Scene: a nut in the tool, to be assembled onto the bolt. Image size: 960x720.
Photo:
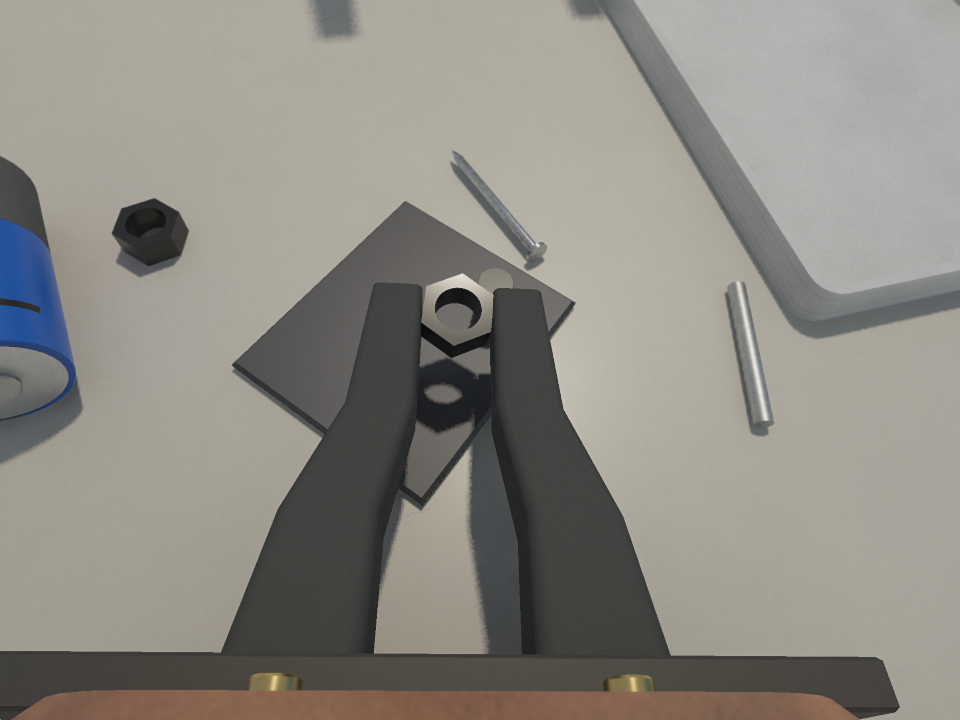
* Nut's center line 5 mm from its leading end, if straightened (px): (456, 309)
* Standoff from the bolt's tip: 2.1 mm
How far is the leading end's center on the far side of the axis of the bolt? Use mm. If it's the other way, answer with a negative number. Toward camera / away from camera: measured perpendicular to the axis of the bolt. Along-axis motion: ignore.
-12.5
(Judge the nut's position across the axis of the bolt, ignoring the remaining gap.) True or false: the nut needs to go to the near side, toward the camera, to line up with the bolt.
False
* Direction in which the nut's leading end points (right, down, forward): [-0.12, 0.34, 0.93]
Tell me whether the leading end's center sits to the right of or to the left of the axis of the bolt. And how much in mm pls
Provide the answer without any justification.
7.1 mm left
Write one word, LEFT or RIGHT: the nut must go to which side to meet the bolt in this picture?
RIGHT
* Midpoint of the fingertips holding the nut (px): (456, 305)
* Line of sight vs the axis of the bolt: 36°
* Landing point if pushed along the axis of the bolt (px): (455, 329)
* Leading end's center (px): (455, 323)
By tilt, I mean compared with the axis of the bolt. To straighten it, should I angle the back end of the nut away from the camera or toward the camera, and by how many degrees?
Away from the camera, 8 degrees
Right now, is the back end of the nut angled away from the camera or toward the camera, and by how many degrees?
Toward the camera, 8 degrees
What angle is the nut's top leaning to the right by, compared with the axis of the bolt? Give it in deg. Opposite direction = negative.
+3
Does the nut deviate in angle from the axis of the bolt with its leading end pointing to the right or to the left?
Left
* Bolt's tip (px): (496, 282)
